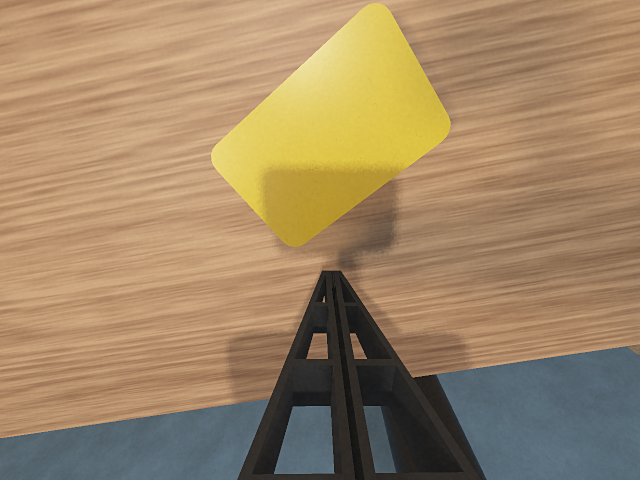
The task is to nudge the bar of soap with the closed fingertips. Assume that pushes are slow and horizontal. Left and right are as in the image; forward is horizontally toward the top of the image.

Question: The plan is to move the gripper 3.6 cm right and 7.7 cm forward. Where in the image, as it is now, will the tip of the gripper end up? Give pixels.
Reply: [425, 109]

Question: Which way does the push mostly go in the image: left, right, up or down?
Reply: up

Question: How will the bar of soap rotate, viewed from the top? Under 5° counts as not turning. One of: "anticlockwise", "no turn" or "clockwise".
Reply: anticlockwise

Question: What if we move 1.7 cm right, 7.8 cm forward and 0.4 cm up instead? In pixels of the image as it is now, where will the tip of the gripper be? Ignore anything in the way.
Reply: [380, 106]

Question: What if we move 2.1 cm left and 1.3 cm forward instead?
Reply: [287, 256]

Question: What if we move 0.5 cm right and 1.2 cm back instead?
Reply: [341, 299]
